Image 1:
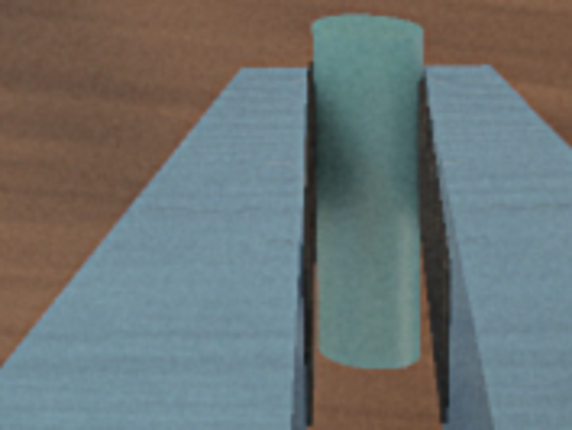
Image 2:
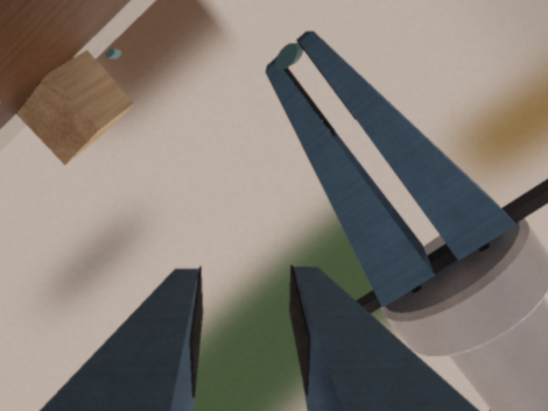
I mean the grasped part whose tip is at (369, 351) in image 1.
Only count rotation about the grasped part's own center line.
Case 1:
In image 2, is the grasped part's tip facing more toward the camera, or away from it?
toward

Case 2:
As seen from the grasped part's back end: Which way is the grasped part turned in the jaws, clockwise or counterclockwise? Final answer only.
clockwise
